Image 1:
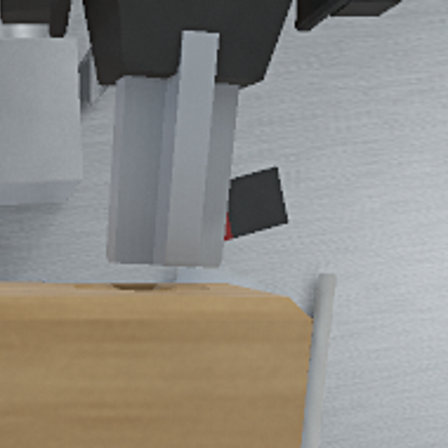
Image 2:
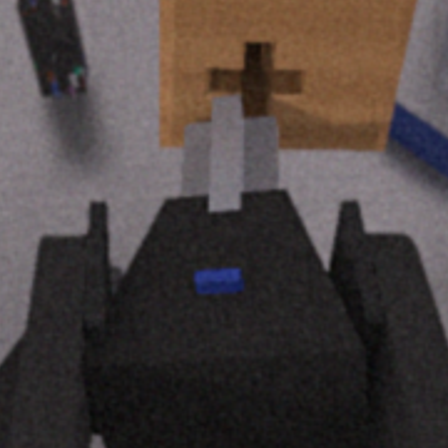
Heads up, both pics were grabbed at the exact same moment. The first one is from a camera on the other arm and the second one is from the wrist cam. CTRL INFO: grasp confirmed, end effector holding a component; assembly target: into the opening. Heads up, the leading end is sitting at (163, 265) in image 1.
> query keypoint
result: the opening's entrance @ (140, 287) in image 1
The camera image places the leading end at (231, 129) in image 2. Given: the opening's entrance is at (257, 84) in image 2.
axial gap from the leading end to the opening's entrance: 2 mm
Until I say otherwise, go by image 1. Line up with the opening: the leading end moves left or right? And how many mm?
2 mm left
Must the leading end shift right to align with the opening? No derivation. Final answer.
no
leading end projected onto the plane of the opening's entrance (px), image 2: (231, 120)
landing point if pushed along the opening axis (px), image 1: (162, 284)
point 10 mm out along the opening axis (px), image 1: (144, 163)
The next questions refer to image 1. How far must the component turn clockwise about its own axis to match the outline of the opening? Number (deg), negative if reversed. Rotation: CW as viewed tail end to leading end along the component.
10
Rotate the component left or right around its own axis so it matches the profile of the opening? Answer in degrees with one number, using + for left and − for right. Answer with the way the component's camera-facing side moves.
10
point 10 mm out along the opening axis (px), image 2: (262, 143)
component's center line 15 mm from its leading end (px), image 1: (177, 83)
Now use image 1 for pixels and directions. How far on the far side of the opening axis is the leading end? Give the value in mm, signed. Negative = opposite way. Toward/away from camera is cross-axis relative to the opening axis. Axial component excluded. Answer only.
5
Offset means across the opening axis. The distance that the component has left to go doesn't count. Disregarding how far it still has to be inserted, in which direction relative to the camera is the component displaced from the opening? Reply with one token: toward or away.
away
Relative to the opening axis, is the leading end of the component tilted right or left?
left
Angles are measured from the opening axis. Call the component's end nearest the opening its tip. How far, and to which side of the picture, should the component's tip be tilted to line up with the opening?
2° to the right
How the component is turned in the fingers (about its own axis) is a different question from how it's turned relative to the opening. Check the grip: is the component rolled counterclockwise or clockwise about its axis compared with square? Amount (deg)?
10° counterclockwise
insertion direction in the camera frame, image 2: [0.00, -0.70, 0.72]
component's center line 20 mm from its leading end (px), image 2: (230, 260)
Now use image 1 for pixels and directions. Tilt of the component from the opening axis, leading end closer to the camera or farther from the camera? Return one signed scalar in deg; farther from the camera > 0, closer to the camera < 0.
0
